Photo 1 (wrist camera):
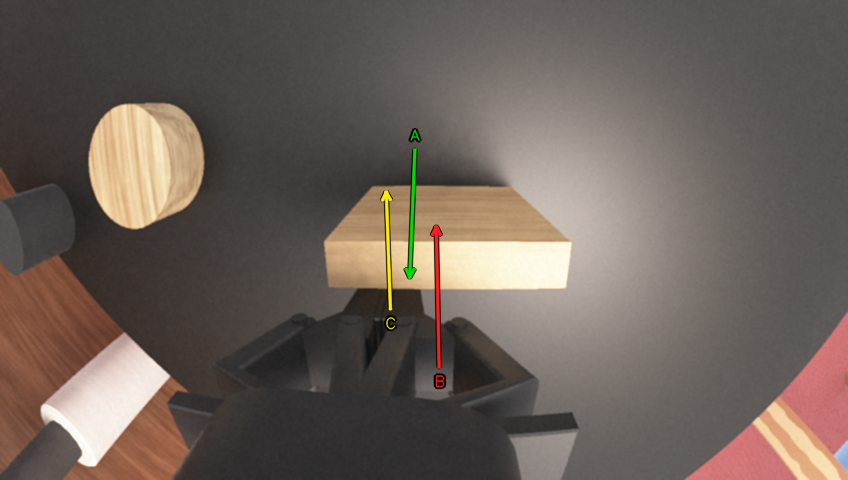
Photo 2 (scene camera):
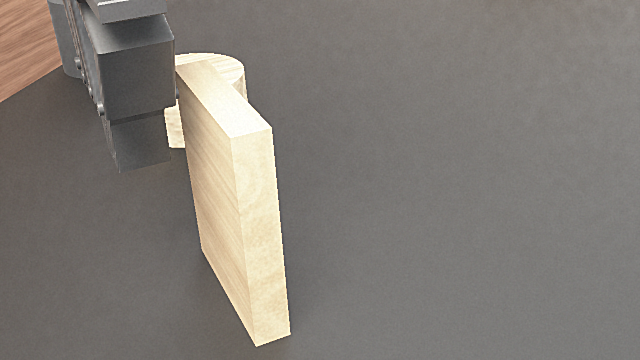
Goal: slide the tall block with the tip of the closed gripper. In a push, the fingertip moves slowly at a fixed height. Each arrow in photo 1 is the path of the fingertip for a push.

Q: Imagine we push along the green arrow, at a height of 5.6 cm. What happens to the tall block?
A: It starts to tip over.

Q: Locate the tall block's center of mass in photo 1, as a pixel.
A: (444, 223)
